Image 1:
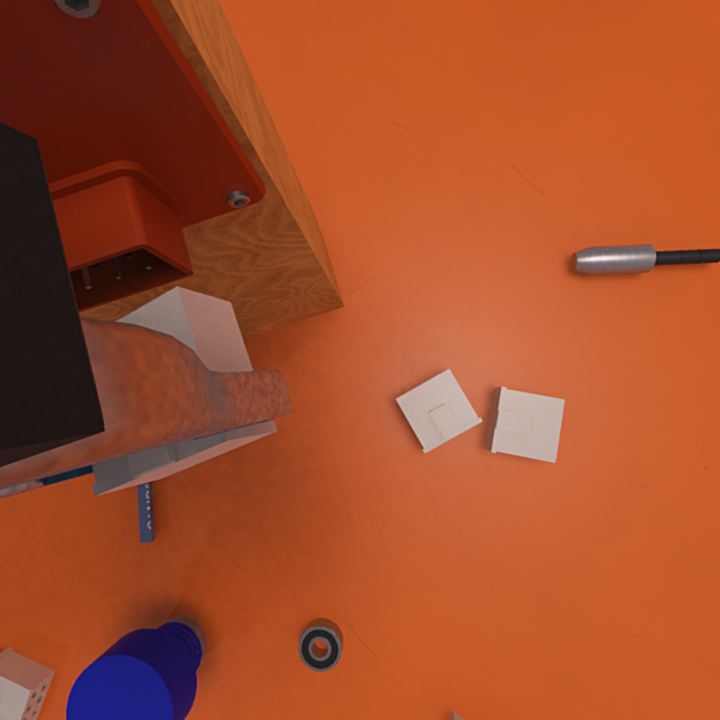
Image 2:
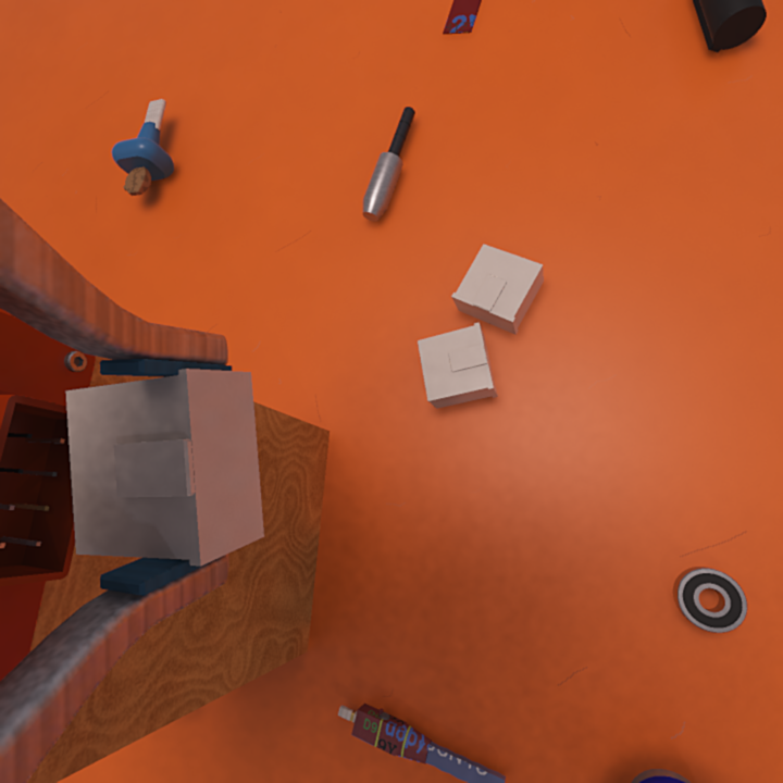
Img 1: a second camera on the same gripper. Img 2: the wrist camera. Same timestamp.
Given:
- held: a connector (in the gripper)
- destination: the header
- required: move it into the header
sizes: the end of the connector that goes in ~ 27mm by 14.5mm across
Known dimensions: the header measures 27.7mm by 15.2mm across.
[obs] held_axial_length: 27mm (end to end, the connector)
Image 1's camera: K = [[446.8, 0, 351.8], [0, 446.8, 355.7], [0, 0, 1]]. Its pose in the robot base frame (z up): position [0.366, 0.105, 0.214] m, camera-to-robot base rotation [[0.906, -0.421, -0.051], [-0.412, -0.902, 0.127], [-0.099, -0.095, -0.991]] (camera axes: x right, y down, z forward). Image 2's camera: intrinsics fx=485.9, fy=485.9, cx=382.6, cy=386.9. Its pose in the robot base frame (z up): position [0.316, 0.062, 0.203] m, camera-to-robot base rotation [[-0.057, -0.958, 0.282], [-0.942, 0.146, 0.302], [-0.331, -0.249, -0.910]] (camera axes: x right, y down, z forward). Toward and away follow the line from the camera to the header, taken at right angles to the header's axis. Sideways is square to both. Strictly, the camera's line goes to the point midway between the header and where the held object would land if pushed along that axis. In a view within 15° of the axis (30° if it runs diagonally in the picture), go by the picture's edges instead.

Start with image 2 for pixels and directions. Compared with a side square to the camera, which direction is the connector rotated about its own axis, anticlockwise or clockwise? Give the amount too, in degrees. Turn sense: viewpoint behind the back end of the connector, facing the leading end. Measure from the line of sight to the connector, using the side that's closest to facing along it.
6° anticlockwise
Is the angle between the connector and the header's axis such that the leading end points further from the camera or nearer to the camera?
further
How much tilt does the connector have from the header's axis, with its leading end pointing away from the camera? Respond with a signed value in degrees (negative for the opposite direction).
4
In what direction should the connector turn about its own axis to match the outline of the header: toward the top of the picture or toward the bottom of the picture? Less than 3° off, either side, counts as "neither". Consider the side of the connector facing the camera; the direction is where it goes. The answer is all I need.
up
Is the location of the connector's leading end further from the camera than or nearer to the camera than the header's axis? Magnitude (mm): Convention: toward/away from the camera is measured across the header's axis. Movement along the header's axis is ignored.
5.9 mm further
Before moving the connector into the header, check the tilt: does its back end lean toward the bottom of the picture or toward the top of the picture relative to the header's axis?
up
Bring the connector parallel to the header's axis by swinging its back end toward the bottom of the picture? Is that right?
yes
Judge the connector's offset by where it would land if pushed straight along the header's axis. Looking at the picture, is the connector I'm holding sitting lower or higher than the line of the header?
higher
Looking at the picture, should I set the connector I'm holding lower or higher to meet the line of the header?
lower
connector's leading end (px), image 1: [149, 324]
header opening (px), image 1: [94, 286]
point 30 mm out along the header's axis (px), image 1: [132, 451]
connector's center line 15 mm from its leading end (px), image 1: [171, 399]
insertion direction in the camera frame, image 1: [-0.28, -0.95, 0.12]
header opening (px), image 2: [40, 490]
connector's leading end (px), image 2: [109, 465]
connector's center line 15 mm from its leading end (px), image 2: [172, 462]
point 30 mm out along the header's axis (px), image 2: [179, 502]
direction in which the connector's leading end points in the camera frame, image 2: [-0.92, 0.10, 0.38]
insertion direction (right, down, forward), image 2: [-0.94, 0.01, 0.34]
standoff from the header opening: 7.8 mm
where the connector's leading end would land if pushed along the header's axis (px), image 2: [77, 463]
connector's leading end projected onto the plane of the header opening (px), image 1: [140, 285]
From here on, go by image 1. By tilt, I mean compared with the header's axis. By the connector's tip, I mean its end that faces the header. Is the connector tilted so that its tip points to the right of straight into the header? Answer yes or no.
no
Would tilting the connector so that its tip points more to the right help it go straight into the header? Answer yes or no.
yes
